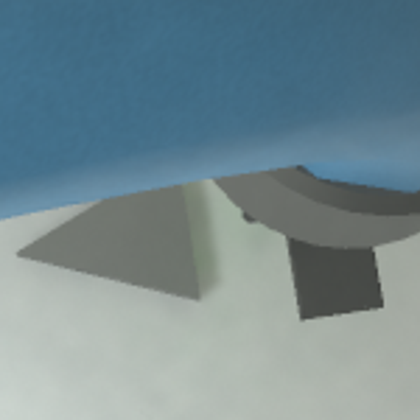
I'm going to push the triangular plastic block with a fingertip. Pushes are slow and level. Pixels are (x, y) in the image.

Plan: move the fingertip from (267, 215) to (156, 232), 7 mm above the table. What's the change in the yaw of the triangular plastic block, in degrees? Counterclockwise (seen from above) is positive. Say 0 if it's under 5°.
0
